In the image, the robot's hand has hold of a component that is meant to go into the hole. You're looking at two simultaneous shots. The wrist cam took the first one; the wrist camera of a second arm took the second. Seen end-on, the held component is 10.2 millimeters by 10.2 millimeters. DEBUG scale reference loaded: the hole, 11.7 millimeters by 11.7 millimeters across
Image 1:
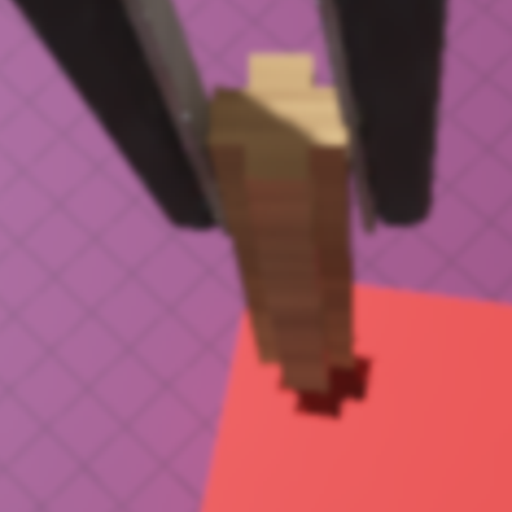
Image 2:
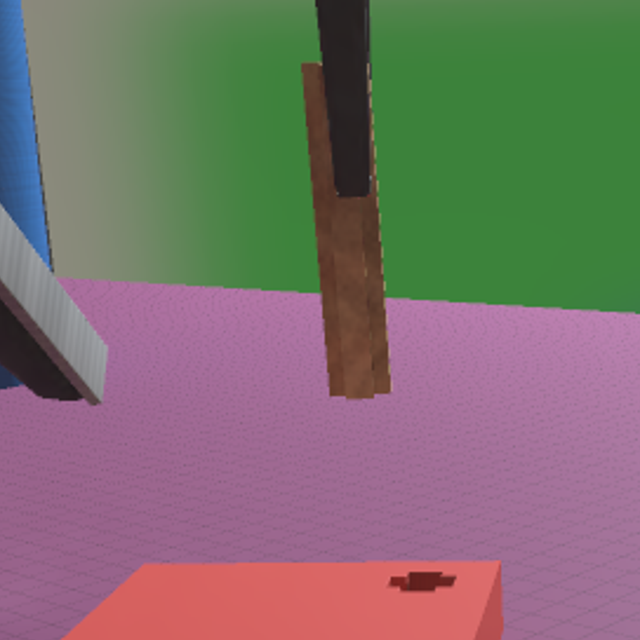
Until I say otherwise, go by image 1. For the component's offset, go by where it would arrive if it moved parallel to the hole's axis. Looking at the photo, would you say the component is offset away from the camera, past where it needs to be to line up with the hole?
No
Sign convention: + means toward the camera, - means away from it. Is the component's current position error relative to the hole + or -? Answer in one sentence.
The error is +.
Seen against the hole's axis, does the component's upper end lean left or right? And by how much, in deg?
Right, 4°
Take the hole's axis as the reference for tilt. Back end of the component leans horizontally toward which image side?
Right
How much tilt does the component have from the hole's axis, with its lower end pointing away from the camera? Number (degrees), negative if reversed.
+2
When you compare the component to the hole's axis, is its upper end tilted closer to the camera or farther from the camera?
Closer
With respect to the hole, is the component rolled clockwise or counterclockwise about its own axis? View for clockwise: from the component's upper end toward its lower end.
Counterclockwise
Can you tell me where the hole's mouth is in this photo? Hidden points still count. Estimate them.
[325, 374]
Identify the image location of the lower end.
[307, 344]
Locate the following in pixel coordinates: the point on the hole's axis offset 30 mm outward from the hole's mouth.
[297, 289]
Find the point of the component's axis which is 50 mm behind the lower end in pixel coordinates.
[280, 130]
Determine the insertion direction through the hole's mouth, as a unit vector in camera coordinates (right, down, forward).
[0.11, 0.28, 0.95]
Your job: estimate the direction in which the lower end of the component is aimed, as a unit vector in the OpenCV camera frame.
[0.04, 0.27, 0.96]
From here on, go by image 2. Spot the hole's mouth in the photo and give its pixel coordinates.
[420, 581]
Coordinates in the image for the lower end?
[360, 391]
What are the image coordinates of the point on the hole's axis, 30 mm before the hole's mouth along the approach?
[411, 413]
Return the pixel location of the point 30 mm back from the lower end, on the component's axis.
[346, 209]
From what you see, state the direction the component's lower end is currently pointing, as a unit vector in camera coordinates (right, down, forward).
[0.05, 0.92, 0.38]
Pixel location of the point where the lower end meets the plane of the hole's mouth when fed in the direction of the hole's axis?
[373, 587]
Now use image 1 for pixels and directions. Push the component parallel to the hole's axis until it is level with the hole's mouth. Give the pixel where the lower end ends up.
[338, 434]
